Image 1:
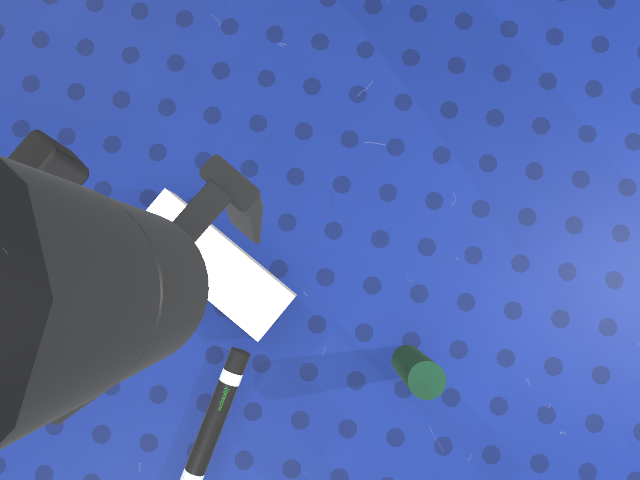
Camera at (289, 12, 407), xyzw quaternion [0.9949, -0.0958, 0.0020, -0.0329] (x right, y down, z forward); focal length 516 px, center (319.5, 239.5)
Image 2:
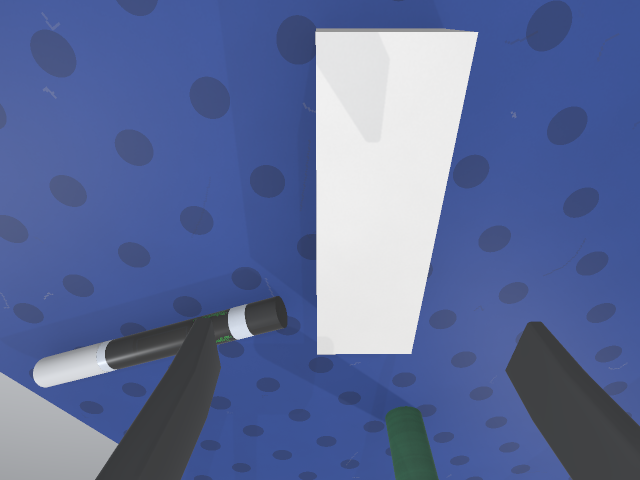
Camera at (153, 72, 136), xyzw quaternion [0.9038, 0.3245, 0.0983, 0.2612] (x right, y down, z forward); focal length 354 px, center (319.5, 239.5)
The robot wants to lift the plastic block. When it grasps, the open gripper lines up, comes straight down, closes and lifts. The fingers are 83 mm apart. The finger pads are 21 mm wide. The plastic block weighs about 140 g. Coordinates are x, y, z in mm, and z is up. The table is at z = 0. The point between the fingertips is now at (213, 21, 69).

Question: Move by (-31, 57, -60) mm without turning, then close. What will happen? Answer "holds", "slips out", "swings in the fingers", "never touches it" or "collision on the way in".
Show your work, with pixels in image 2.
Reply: Open fingertips: (270, 64) and (523, 70)
Their height above the table: 9 mm
Way in: clear.
The fingers overlap it by 20 mm from their tips.
Width at the pads: 42 mm
Once gripped, the pads press on it head-on.
Weight: about 140 g
Center of mass: (370, 216), 53 mm horizontally from the middle of where it's gripped
The pads can hold that.
Answer: holds

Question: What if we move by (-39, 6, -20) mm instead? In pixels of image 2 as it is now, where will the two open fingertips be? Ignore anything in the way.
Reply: (123, 217) and (421, 222)

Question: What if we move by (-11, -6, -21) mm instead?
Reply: (193, 289) and (449, 293)

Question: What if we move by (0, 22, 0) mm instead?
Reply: (262, 298) and (590, 302)

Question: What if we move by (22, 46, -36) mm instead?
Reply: (374, 214) and (621, 218)

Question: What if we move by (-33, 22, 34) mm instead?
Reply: (29, 353) and (626, 358)

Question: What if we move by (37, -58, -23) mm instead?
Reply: (233, 411) and (424, 412)

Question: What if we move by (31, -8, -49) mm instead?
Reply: (295, 296) and (486, 298)

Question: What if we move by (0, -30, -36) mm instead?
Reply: (199, 313) and (408, 316)
